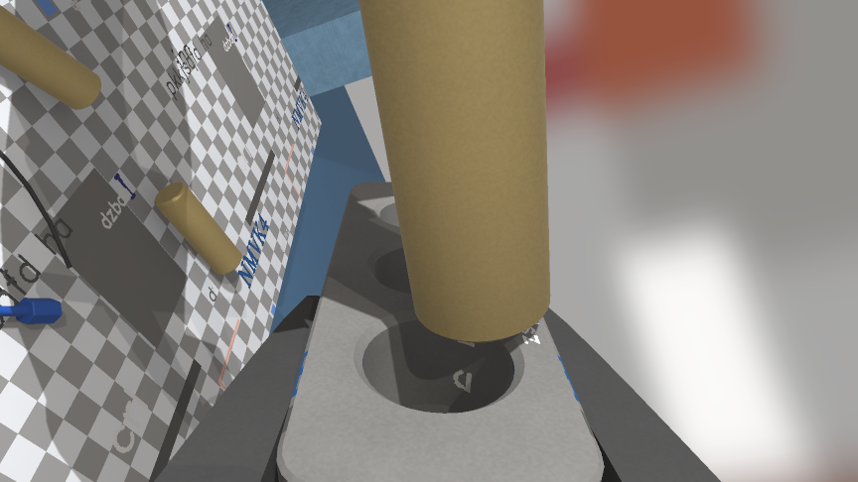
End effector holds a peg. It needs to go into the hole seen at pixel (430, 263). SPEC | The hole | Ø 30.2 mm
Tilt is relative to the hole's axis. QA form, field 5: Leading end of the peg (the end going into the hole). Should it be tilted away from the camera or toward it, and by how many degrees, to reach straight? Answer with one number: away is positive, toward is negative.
-5°
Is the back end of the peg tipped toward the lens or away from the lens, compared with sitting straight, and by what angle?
Toward the lens, 5°
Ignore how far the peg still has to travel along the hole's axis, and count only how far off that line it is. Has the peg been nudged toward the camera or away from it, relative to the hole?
Toward it
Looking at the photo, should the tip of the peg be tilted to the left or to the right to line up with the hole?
To the left.
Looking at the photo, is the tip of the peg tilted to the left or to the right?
To the right.
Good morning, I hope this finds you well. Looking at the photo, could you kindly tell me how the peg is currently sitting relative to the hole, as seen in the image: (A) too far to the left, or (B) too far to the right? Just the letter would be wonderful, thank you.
B
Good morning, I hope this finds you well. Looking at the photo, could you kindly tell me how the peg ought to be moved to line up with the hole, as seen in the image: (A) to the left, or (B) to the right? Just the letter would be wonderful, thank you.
A
